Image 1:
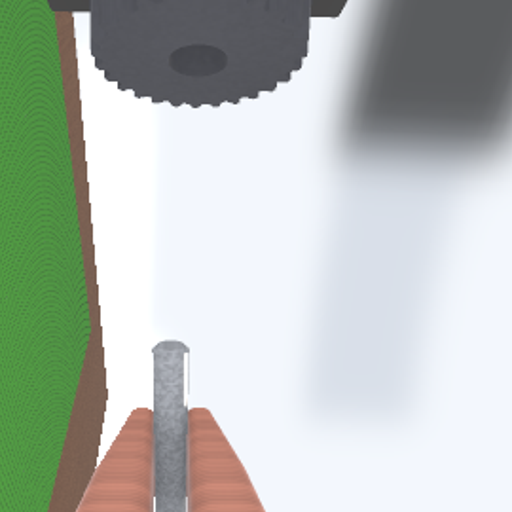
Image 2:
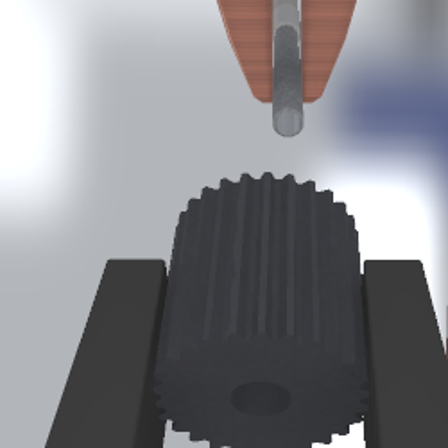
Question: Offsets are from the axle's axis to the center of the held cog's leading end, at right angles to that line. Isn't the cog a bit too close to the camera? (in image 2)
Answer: No
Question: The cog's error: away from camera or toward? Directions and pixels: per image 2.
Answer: Away from the camera.
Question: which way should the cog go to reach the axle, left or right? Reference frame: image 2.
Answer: right
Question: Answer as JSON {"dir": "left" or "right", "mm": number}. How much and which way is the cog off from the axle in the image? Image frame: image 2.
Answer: {"dir": "left", "mm": 3.1}
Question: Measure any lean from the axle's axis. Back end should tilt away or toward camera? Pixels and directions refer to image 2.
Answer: toward
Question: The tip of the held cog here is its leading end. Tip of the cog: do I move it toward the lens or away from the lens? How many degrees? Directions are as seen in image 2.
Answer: Away from the lens, 17.4°
